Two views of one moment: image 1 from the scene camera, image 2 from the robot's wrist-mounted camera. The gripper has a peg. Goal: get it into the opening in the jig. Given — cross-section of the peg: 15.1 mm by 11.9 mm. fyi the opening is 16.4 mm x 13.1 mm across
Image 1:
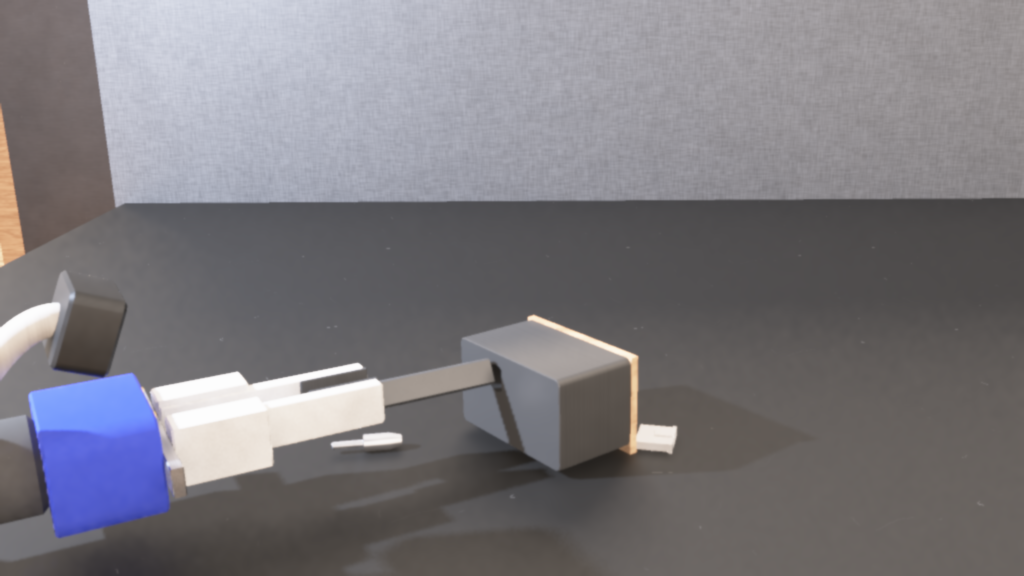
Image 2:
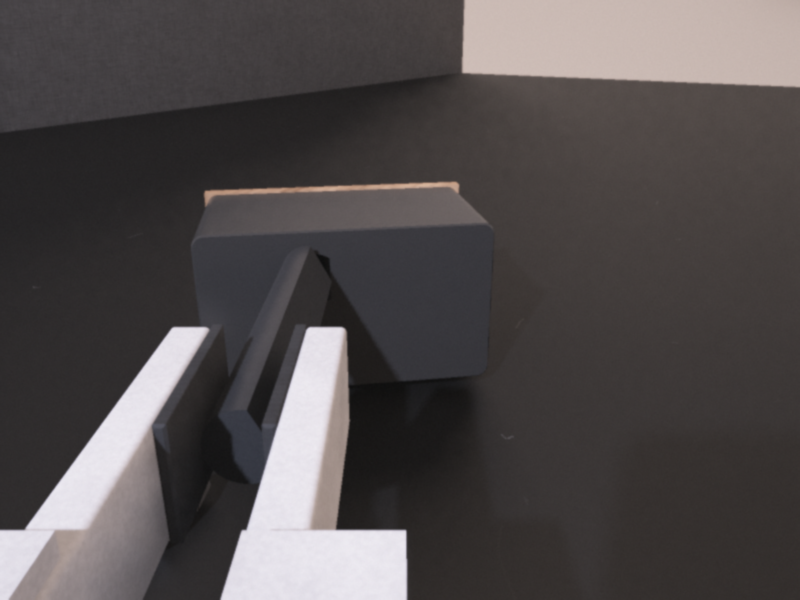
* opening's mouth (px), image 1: [496, 378]
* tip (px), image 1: [489, 371]
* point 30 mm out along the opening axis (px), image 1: [451, 391]
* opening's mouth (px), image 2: [314, 279]
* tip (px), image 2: [308, 270]
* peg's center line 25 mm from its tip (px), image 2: [296, 302]
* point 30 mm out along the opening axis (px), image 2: [319, 318]
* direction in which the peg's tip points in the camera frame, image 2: [0.00, -0.38, 0.93]
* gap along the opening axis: 4 mm
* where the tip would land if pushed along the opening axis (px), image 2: [308, 266]
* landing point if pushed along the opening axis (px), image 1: [494, 369]
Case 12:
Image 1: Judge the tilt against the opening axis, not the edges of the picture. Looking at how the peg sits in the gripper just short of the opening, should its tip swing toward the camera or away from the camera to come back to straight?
Its tip should swing 8° away from the camera.
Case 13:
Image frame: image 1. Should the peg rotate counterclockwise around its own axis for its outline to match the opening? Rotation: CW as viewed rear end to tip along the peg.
no
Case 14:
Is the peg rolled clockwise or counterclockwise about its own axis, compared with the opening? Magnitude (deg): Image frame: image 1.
counterclockwise, 28°
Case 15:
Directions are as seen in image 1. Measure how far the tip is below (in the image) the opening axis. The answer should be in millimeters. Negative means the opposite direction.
-5
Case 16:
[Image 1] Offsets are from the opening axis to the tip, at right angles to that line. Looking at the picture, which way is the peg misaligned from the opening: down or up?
Up
